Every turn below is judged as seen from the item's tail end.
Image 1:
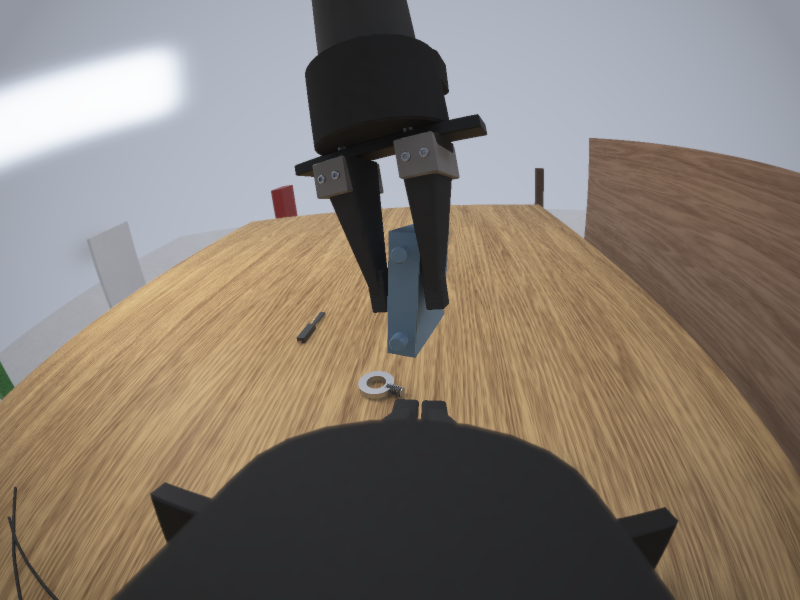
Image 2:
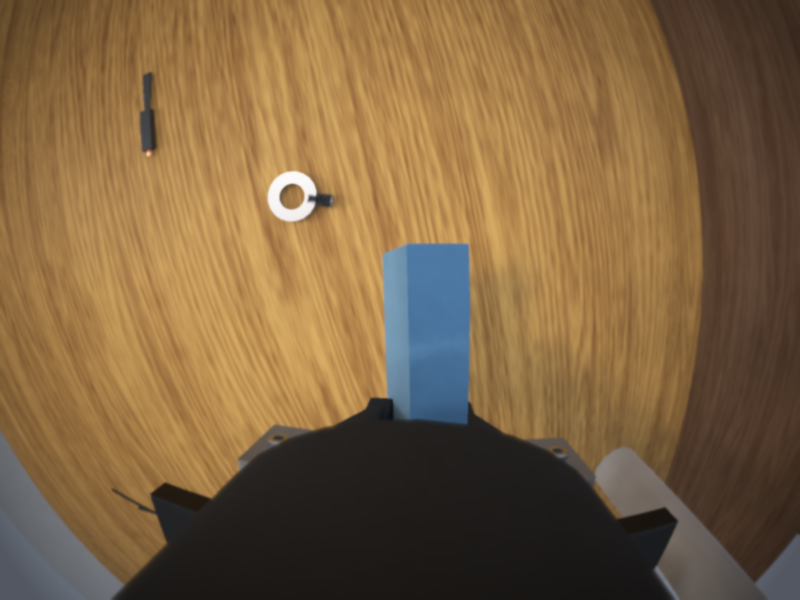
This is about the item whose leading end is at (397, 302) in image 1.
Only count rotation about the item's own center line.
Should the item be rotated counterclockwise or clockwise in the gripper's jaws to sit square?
clockwise
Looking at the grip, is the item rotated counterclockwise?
yes
